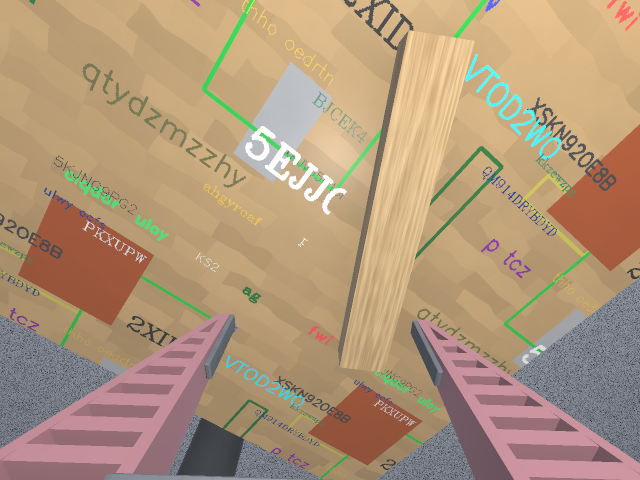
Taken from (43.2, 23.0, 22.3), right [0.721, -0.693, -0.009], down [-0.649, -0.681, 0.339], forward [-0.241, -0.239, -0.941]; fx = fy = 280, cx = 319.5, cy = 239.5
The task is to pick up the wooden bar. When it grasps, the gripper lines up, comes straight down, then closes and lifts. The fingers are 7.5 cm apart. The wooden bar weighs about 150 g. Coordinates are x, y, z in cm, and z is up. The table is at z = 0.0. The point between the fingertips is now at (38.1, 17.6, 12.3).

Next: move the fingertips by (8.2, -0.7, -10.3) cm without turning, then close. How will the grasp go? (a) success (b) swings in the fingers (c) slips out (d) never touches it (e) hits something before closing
a

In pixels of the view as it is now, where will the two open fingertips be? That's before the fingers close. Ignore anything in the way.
(360, 170) and (466, 174)

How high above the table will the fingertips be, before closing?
2.0 cm

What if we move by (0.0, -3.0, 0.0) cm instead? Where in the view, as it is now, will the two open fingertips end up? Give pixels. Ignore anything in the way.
(285, 361) and (451, 366)

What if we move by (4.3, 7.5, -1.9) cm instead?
(174, 109) and (366, 116)

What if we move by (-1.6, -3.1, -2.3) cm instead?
(272, 346) and (409, 350)

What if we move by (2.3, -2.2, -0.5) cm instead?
(310, 313) and (480, 319)
